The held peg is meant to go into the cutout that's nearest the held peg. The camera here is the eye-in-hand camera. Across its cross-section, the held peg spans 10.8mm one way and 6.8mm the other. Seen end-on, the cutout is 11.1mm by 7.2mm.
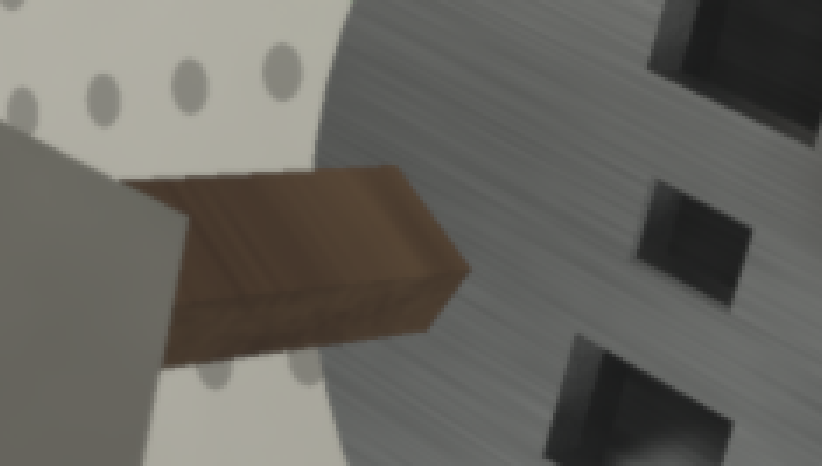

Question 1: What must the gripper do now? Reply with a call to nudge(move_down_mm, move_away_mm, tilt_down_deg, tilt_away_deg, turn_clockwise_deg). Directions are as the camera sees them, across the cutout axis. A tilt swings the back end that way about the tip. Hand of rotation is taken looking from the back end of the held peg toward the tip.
nudge(2.1, -3.7, 0, 0, -24)
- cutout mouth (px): x=689, y=244
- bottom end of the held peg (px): x=411, y=248
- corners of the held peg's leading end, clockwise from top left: x=396, y=164, x=472, y=269, x=426, y=331, x=353, y=227
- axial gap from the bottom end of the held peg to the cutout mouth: 27.4 mm
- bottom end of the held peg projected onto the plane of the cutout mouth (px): x=654, y=223
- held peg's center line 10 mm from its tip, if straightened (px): x=303, y=258
